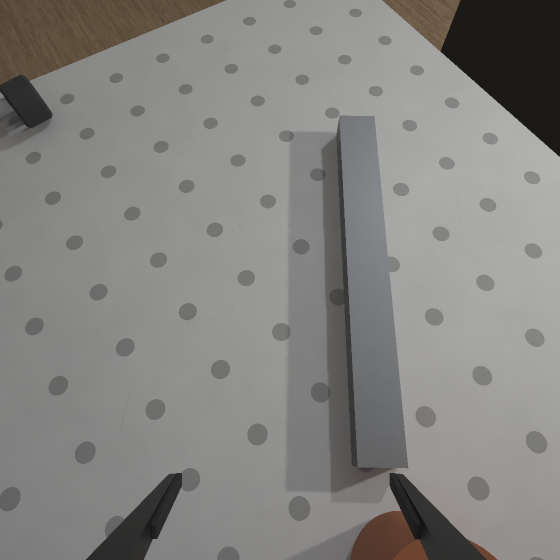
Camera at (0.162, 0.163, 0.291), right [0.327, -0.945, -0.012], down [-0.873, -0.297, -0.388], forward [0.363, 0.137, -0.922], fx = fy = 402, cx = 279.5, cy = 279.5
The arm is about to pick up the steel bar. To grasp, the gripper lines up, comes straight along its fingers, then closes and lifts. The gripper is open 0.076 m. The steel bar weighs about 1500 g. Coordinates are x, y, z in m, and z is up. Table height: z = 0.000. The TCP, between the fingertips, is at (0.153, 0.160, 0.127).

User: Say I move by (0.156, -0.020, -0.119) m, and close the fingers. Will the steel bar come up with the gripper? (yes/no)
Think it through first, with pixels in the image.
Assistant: Open fingertips: (325, 265) and (424, 265)
Their height above the table: 0.008 m
Way in: clear.
The fingers overlap it by 0.018 m from their tips.
Width at the pads: 0.030 m
Once gripped, the pads press on it head-on.
Weight: about 1500 g
Center of mass: (364, 266)
The pads can hold that.
Answer: yes

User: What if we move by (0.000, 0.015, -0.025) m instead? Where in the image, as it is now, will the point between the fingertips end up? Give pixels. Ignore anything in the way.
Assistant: (251, 462)

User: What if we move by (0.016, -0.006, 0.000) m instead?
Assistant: (313, 439)

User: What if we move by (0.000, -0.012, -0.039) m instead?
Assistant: (310, 482)

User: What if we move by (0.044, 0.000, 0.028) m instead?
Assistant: (326, 350)

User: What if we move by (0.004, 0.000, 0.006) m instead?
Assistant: (288, 469)

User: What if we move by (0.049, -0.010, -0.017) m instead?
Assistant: (341, 368)

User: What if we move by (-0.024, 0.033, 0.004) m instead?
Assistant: (174, 517)
